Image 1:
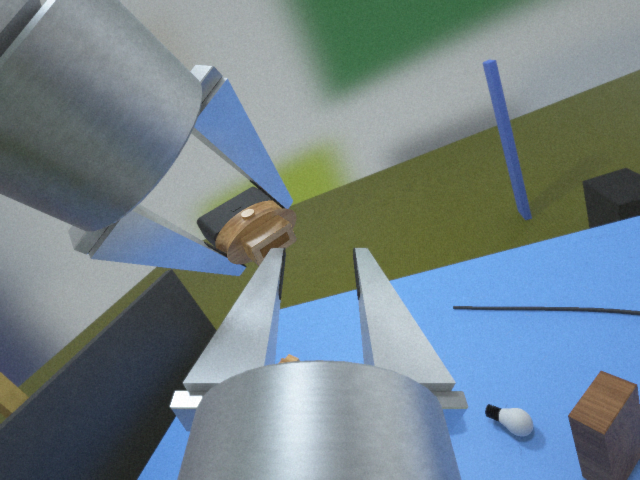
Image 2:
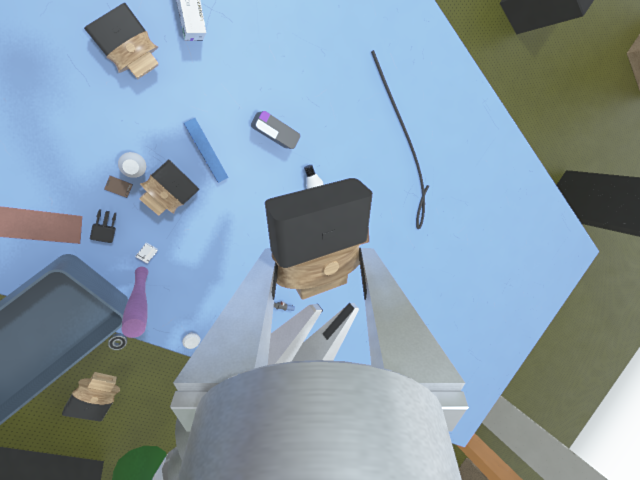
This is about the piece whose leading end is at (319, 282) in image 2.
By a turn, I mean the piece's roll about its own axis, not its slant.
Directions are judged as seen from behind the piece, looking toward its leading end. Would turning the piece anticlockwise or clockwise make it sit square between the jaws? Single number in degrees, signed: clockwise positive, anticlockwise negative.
+25.8

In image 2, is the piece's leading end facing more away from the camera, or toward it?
Away

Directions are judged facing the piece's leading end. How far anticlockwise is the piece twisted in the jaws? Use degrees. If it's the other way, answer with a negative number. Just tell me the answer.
-25.8
